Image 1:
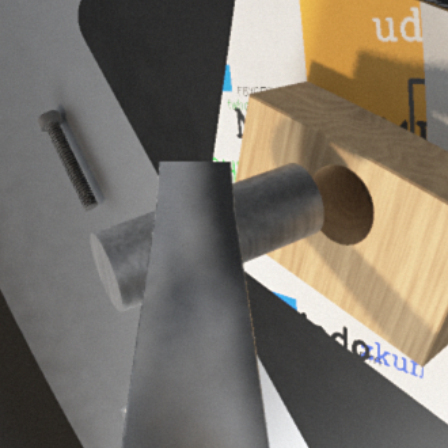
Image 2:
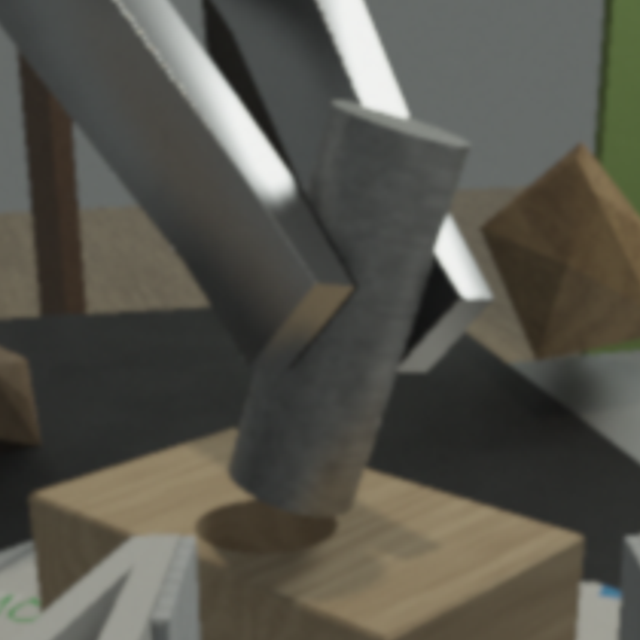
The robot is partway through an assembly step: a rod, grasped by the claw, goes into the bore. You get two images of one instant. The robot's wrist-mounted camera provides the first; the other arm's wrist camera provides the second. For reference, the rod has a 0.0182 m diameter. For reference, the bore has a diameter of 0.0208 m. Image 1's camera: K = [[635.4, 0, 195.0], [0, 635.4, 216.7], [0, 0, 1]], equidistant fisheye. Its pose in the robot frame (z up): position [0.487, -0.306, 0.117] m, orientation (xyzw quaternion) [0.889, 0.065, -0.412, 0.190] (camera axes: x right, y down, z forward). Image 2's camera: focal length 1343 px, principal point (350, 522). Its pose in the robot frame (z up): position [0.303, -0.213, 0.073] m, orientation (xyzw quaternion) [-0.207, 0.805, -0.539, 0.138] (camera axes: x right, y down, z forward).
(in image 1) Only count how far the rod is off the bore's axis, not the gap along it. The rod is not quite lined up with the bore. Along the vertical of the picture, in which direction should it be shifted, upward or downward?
Downward
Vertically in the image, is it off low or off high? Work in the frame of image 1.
High
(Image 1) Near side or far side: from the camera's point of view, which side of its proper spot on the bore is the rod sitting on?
Far side
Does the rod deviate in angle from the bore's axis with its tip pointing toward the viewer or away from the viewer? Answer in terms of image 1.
toward
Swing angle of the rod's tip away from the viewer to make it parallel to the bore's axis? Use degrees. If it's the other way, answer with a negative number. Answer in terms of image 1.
17
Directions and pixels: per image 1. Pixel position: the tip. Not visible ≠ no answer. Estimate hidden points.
(301, 198)
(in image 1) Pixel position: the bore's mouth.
(339, 205)
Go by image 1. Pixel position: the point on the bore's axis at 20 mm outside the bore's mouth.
(286, 229)
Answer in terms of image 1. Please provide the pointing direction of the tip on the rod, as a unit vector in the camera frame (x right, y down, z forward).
[0.89, -0.32, 0.33]
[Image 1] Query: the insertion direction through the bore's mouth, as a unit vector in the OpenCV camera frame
[0.76, -0.28, 0.59]
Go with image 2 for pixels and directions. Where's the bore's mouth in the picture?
(266, 525)
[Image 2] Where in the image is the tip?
(290, 486)
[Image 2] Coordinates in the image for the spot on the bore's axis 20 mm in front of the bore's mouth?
(262, 392)
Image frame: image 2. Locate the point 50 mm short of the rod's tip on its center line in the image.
(399, 130)
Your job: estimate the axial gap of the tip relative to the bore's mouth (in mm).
8 mm
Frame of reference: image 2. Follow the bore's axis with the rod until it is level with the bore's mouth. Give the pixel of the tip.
(291, 538)
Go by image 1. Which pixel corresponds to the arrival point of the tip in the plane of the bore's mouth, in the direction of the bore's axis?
(322, 190)
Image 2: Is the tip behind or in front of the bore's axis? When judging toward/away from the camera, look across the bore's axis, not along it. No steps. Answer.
in front
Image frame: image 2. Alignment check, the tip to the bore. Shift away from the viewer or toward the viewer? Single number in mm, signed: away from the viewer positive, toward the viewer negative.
5
